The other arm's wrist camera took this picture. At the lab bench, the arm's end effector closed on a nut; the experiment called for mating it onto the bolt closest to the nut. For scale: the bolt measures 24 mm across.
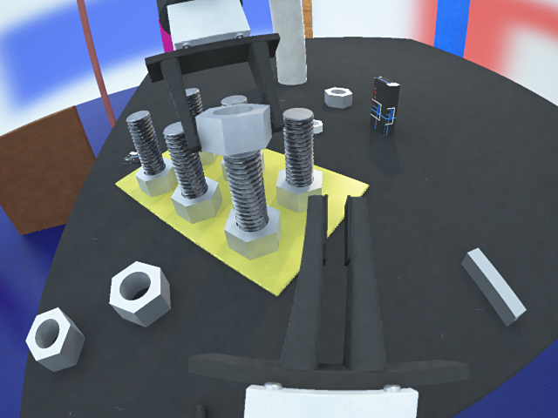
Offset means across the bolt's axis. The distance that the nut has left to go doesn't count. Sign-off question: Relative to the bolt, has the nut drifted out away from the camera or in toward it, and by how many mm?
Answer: In toward the camera, 3 mm

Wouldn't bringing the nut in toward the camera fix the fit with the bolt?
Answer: No

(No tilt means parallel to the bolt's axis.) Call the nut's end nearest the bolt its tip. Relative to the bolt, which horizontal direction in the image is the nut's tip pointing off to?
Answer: Left

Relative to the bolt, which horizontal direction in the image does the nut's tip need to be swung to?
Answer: Right

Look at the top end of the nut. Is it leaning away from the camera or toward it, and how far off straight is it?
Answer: Away from the camera, 11 degrees

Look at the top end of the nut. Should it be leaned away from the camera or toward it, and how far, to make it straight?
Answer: Toward the camera, 11 degrees

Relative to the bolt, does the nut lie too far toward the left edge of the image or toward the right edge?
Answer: It lies too far toward the left edge.
